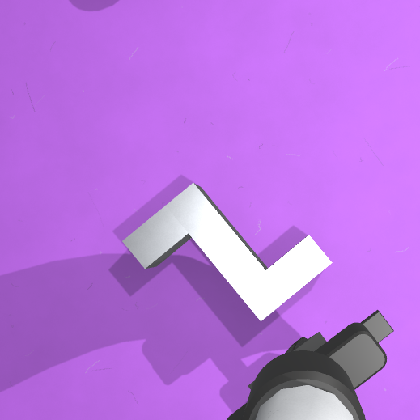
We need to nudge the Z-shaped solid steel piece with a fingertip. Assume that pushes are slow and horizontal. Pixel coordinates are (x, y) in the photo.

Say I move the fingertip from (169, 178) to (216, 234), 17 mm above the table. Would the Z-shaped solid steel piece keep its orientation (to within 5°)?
Yes
